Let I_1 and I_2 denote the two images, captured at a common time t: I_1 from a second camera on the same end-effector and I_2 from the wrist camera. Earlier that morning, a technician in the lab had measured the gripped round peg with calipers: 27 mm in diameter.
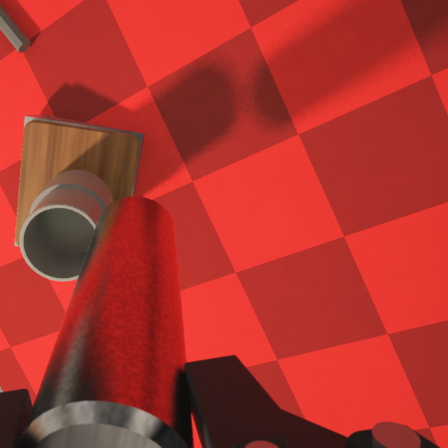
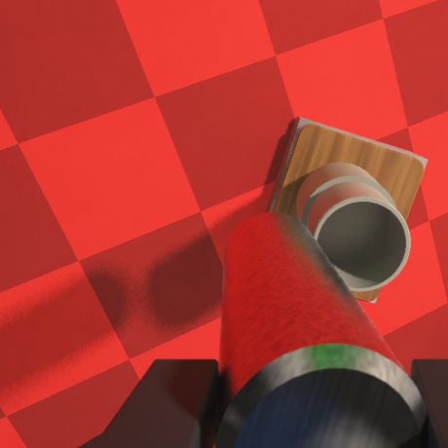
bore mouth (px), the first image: [60, 244]
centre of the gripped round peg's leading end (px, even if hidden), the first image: [135, 230]
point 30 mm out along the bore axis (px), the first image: [44, 282]
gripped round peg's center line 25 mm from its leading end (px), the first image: [131, 266]
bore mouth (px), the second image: [361, 245]
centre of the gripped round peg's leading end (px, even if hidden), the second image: [270, 256]
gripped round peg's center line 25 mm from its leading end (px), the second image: [278, 284]
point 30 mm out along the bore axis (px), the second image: [384, 286]
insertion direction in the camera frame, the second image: [-0.07, -0.16, 0.98]
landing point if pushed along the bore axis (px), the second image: [270, 253]
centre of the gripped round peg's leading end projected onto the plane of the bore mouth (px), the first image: [135, 228]
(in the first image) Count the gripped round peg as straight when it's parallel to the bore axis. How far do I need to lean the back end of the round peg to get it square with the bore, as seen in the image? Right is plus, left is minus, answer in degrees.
3°
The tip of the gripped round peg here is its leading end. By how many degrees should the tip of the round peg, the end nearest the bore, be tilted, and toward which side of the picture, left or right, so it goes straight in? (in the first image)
3° to the left
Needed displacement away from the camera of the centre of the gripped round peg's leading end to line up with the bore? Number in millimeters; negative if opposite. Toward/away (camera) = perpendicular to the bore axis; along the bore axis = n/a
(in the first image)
12
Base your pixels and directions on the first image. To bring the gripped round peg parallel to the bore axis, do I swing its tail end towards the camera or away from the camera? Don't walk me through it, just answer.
towards
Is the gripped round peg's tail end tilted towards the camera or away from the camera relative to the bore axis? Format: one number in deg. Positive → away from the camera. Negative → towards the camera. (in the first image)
6
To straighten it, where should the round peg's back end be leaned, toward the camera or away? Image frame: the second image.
It should be leaned away from the camera.
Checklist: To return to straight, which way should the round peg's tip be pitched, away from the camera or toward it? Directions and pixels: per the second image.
The tip should be pitched 3° toward the camera.
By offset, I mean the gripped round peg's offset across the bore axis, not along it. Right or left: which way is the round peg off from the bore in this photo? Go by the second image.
It's off to the left.
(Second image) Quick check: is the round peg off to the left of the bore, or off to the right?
It's off to the left.
